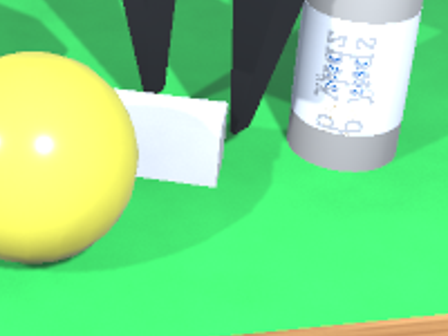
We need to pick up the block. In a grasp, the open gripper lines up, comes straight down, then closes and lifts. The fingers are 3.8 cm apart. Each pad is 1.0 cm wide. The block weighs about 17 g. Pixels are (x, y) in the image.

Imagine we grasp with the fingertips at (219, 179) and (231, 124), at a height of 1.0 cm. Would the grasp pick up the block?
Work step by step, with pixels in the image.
Way in: clear.
The fingers overlap it by 1.3 cm from their tips.
Width at the pads: 2.0 cm
Once gripped, the pads press on it head-on.
Weight: about 17 g
Center of mass: (164, 137), 2.0 cm horizontally from the middle of where it's gripped
The pads can hold that.
Answer: Yes.
